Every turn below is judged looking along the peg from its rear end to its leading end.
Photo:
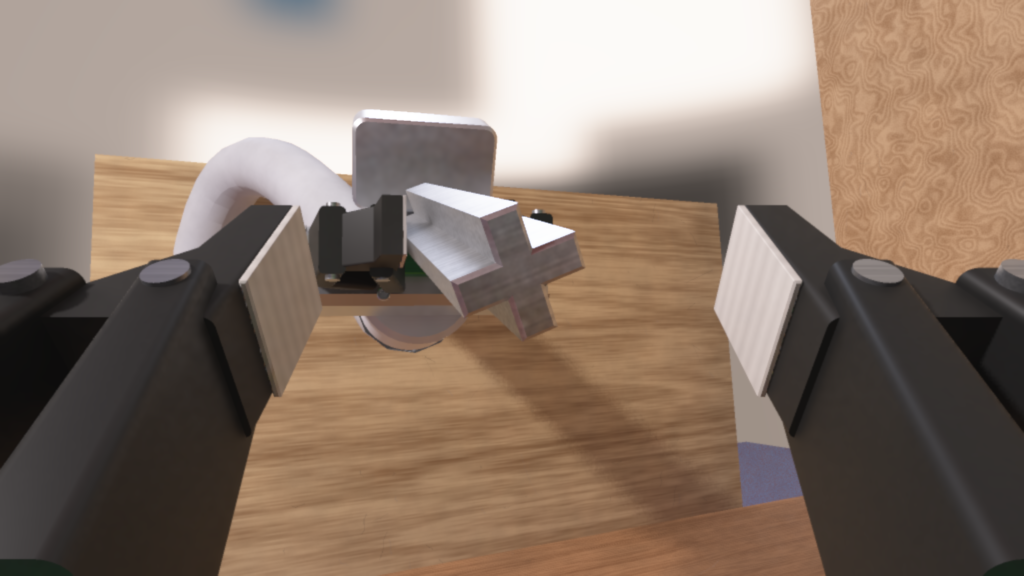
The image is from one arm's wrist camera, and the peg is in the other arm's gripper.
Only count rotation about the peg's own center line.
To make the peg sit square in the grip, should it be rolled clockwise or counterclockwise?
Counterclockwise
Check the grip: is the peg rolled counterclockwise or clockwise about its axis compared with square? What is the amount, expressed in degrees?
22° clockwise
